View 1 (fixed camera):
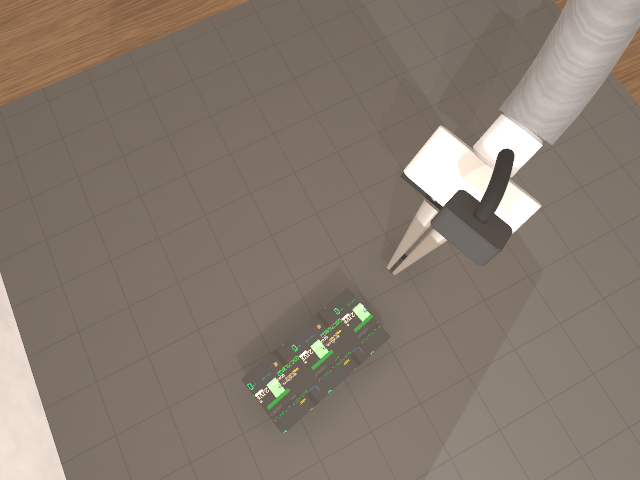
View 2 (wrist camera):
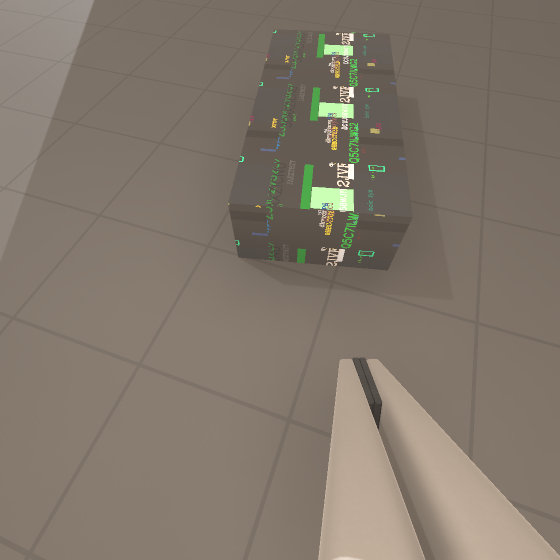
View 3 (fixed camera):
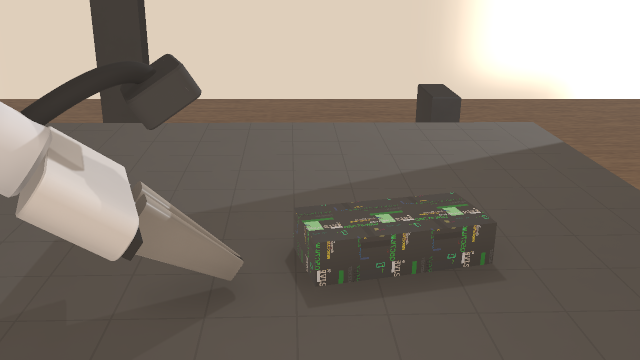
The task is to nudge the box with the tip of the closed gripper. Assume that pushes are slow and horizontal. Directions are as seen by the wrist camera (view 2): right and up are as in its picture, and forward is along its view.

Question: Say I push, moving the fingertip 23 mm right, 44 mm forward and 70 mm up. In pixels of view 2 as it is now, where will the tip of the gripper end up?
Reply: (384, 197)

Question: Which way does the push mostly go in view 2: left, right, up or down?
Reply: up

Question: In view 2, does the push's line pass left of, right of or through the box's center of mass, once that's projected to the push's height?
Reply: Right of it

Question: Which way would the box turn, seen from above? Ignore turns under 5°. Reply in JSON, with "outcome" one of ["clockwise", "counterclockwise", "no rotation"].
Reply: {"outcome": "counterclockwise"}

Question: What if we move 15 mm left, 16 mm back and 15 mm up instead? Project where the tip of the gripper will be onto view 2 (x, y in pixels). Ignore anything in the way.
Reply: (316, 339)

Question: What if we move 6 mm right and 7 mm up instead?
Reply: (375, 358)

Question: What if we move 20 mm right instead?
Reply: (418, 377)
